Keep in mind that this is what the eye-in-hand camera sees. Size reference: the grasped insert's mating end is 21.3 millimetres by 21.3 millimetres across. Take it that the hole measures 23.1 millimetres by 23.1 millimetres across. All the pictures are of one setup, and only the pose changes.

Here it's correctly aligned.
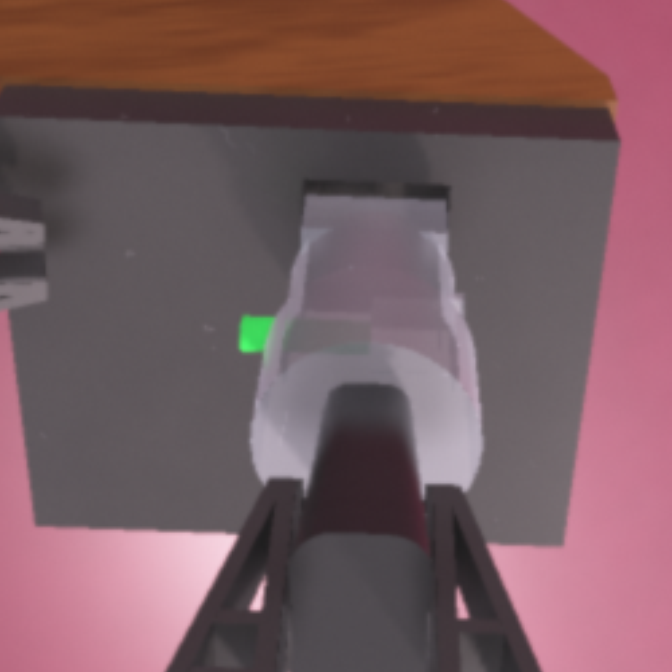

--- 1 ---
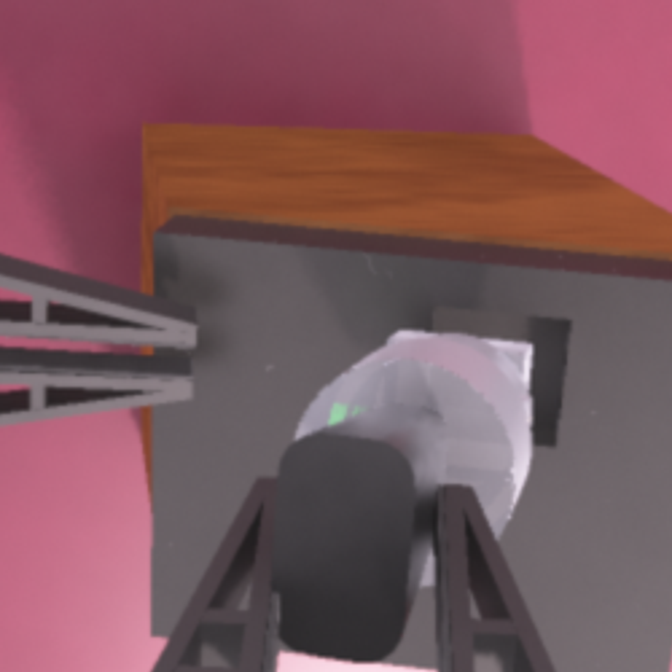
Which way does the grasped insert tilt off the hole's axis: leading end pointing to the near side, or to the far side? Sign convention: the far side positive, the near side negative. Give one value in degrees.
9
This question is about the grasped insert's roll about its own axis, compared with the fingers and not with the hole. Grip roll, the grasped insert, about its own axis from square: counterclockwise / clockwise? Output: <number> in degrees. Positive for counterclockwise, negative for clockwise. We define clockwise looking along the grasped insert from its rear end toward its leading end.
-2
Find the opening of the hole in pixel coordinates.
(495, 377)

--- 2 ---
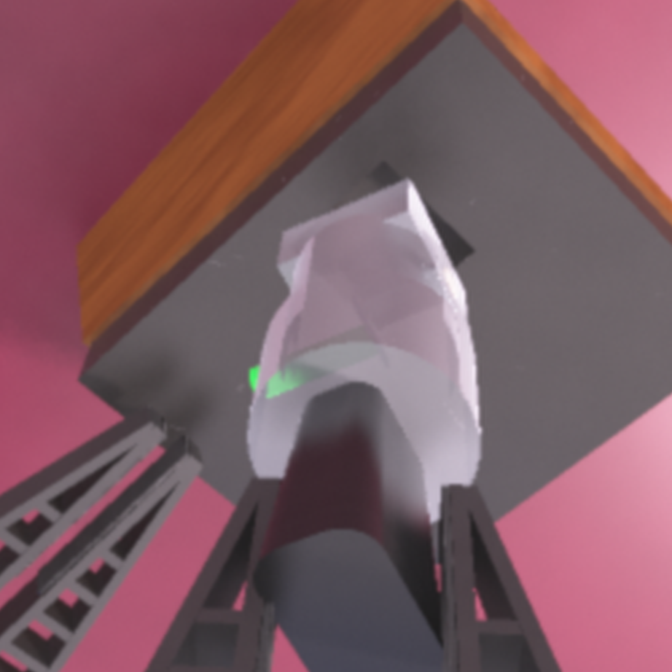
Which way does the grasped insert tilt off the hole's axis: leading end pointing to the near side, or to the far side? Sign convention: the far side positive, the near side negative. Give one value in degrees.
0
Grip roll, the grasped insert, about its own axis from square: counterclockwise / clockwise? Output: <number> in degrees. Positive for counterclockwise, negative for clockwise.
27
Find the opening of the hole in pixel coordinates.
(382, 248)

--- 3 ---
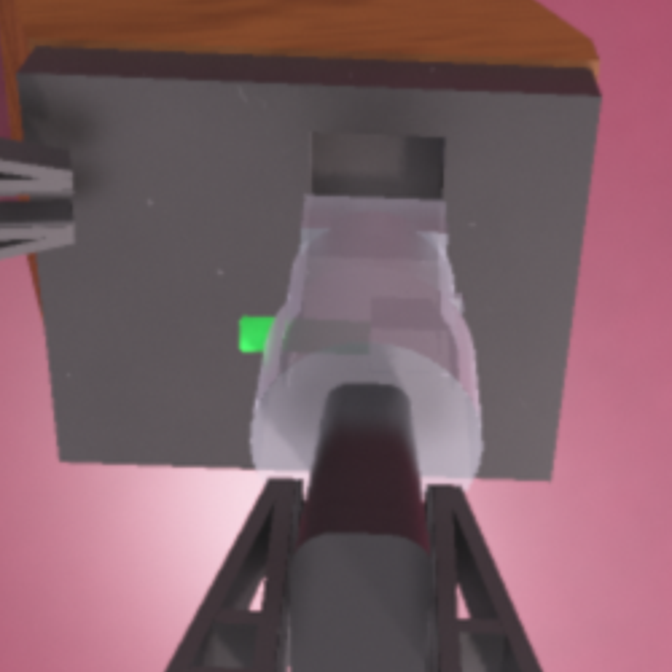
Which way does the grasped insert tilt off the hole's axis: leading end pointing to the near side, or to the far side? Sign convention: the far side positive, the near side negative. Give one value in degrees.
0
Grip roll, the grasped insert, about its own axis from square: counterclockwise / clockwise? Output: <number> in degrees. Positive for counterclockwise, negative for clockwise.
0
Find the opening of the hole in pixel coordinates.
(375, 198)

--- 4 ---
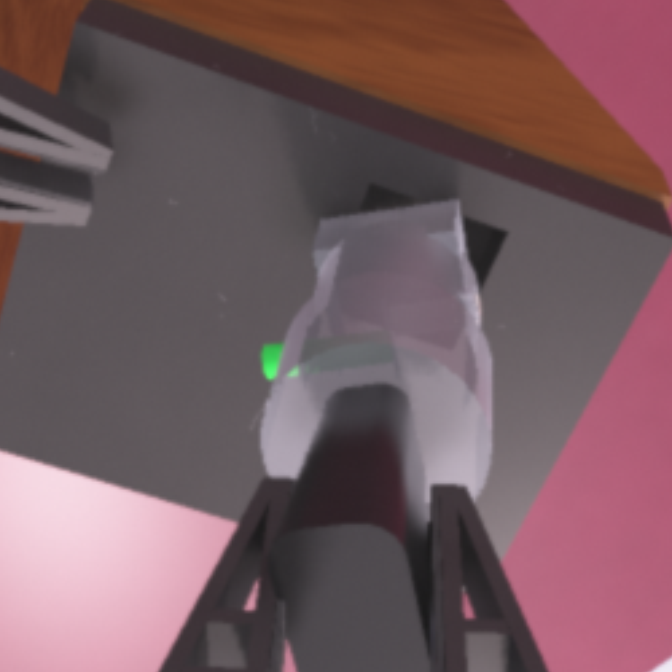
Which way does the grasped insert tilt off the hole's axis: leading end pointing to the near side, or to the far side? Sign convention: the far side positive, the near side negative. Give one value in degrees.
2
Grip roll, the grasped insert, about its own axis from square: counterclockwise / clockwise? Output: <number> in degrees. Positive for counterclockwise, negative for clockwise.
13
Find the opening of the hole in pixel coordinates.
(412, 270)

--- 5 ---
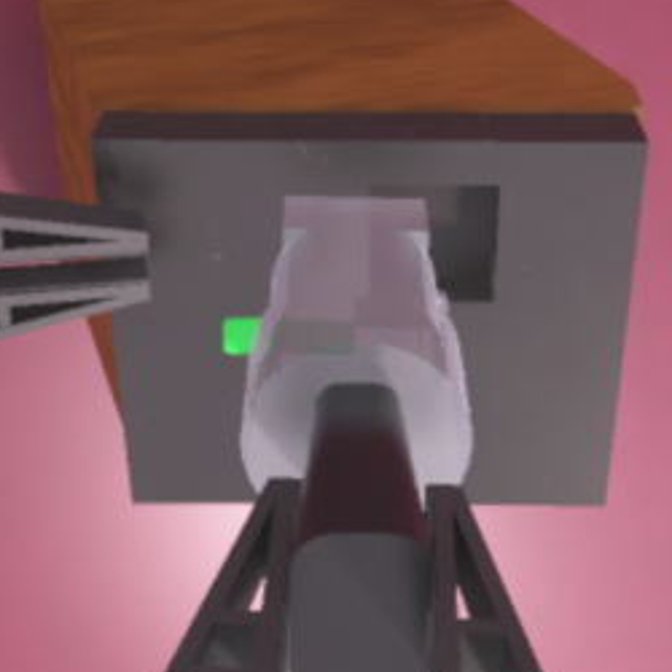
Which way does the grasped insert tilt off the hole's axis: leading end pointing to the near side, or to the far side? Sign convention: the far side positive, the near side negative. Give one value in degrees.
0
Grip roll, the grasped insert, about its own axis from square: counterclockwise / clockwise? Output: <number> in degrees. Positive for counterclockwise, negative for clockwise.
0
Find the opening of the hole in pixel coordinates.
(433, 245)

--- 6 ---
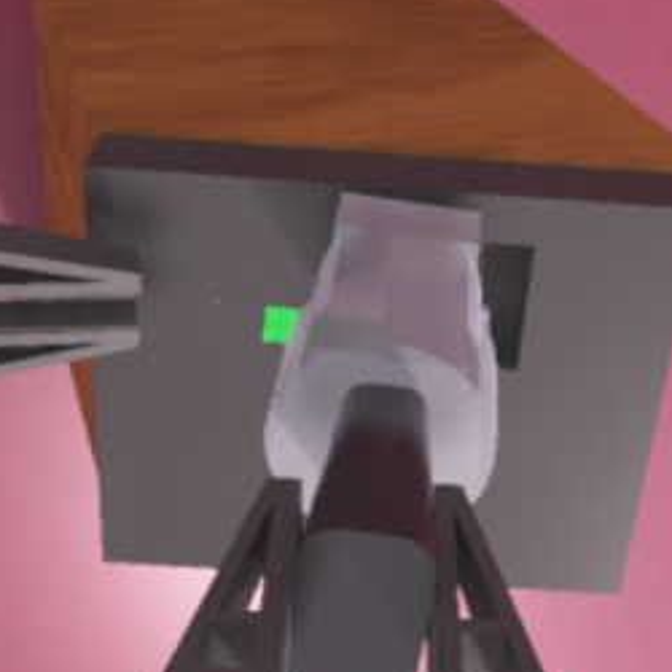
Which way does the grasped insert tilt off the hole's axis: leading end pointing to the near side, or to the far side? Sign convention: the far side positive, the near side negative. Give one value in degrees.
0
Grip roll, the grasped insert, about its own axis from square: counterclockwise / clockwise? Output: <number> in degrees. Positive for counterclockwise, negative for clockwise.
-5
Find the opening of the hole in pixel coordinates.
(455, 305)

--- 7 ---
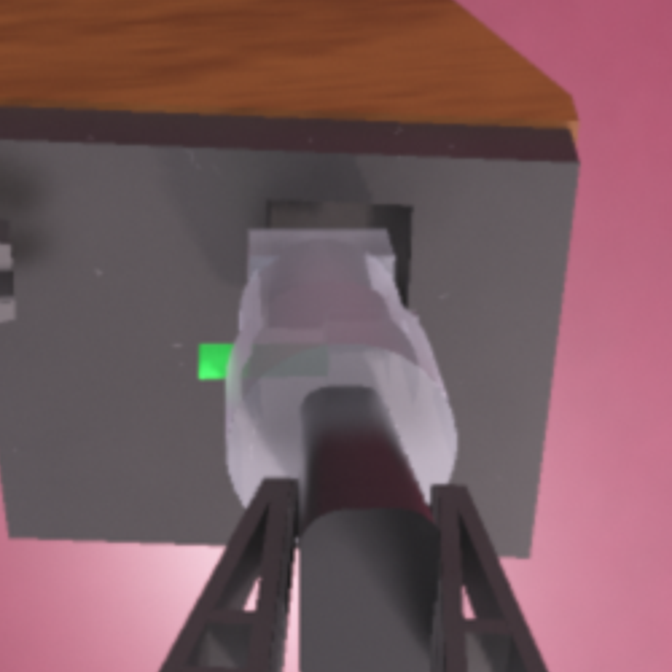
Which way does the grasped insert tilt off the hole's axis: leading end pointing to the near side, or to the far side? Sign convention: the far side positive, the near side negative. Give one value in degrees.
6
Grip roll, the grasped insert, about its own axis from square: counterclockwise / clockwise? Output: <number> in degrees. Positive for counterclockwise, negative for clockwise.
0
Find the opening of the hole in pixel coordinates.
(338, 268)
